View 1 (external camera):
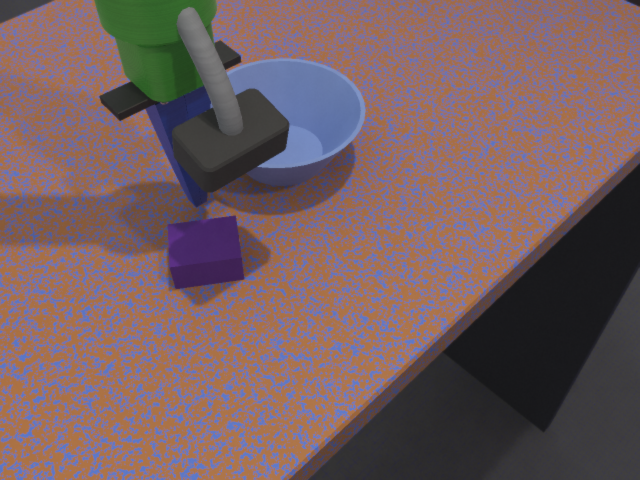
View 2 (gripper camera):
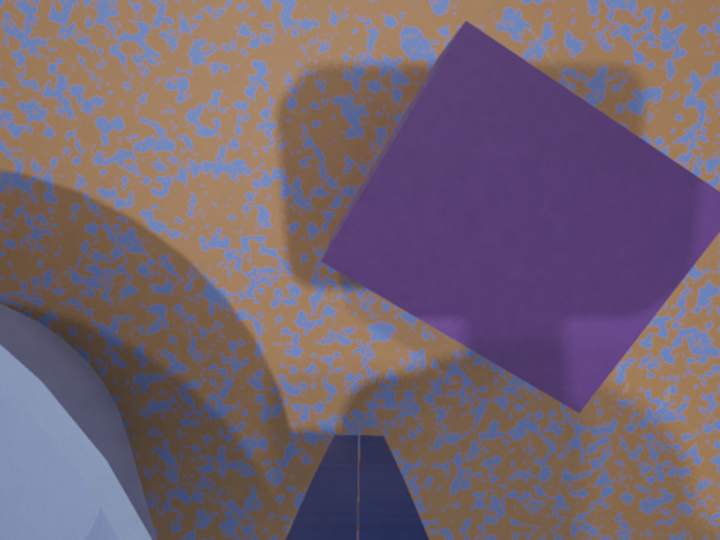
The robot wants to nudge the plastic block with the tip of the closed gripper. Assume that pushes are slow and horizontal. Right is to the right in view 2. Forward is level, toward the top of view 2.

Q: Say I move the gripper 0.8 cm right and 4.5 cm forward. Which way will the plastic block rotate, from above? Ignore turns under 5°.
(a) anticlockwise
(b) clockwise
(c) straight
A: b
